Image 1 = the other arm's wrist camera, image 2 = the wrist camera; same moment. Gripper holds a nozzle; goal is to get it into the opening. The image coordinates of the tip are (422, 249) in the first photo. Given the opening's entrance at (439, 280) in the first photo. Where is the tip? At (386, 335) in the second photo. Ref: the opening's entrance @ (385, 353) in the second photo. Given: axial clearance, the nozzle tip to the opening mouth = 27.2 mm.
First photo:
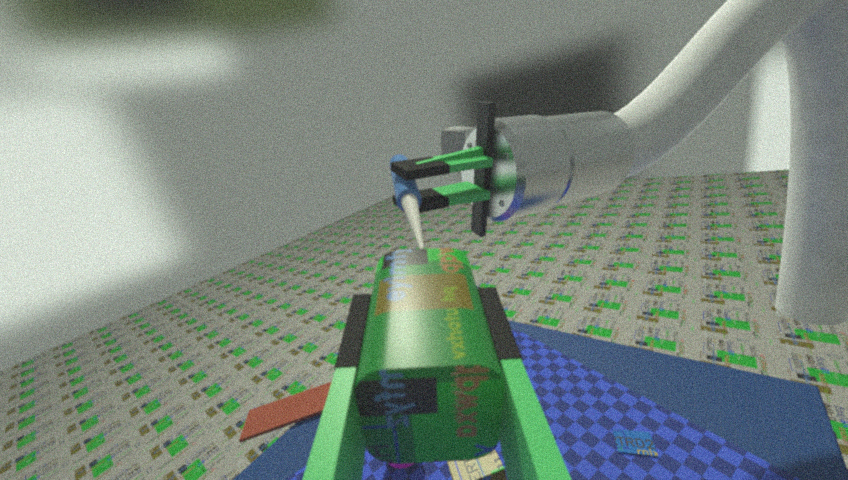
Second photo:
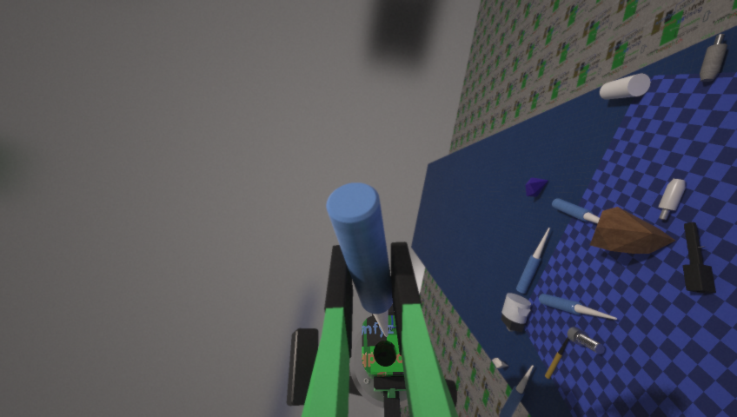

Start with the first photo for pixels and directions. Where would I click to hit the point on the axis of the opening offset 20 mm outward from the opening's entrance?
(436, 255)
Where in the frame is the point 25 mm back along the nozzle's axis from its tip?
(415, 224)
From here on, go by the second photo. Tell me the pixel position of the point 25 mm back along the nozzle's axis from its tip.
(382, 320)
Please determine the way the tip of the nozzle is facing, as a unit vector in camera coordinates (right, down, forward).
[0.14, 0.66, 0.74]
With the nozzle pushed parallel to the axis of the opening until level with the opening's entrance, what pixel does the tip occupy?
(386, 342)
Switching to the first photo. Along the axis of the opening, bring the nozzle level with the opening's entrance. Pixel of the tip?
(423, 282)
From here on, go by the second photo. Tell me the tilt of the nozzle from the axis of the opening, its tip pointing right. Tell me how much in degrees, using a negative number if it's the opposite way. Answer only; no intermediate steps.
5
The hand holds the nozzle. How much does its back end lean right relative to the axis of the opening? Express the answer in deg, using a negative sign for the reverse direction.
-5
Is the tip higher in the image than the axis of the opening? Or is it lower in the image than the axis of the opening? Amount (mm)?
6.3 mm higher
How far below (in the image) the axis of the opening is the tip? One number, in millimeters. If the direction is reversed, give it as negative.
-6.3
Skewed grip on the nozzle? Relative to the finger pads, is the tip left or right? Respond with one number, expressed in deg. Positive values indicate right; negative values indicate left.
5
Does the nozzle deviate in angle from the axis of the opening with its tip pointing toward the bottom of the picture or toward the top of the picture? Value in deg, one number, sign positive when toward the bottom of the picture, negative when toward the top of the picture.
7
